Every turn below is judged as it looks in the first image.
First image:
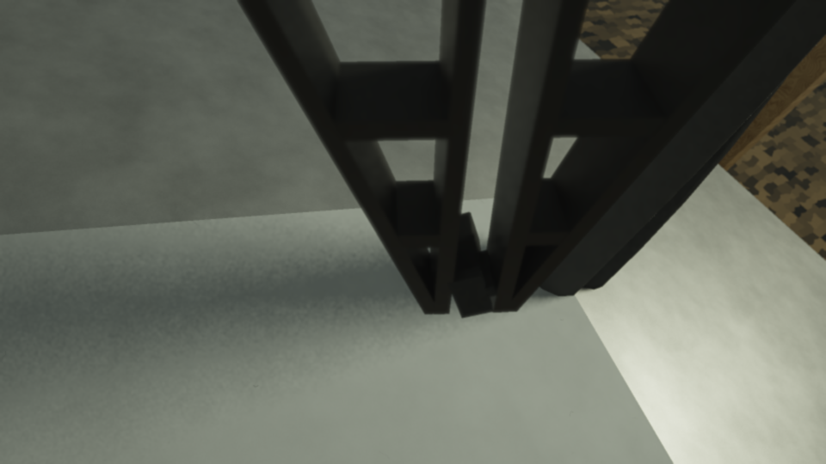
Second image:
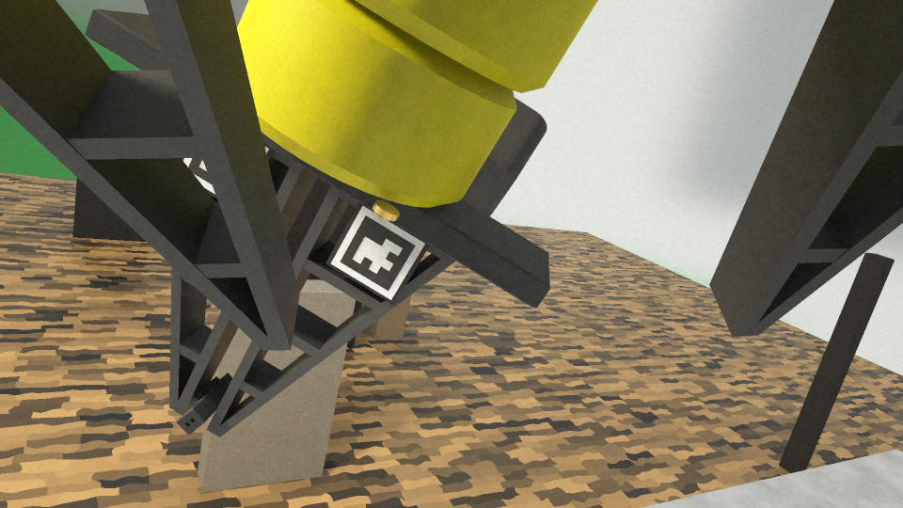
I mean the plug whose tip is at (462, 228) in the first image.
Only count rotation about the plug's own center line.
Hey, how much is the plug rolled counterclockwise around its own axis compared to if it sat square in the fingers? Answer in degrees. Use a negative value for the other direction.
18.1
